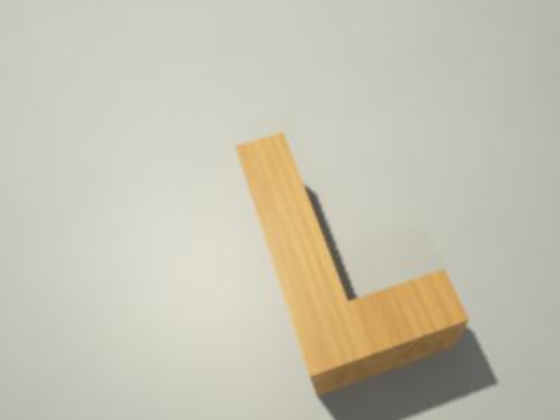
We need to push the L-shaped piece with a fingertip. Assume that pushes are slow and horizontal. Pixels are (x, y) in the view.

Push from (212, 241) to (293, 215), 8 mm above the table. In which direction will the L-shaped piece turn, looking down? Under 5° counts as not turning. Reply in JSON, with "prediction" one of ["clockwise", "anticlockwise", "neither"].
{"prediction": "clockwise"}
